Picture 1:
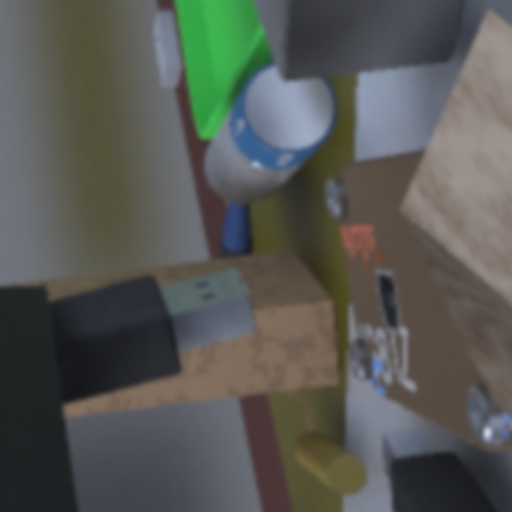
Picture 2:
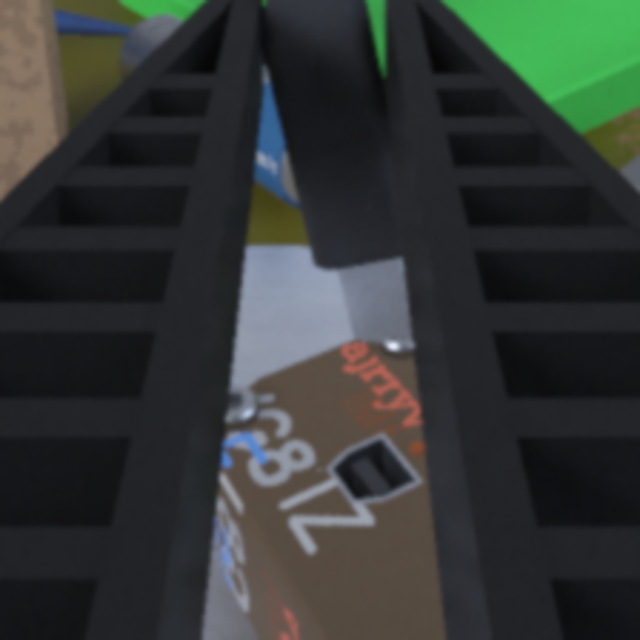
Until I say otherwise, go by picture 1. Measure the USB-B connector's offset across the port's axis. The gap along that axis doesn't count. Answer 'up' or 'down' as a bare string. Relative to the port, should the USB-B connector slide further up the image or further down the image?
down

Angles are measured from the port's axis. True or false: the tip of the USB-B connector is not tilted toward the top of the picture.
False

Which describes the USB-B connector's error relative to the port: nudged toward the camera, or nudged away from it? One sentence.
It's nudged toward the camera.

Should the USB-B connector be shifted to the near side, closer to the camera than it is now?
No
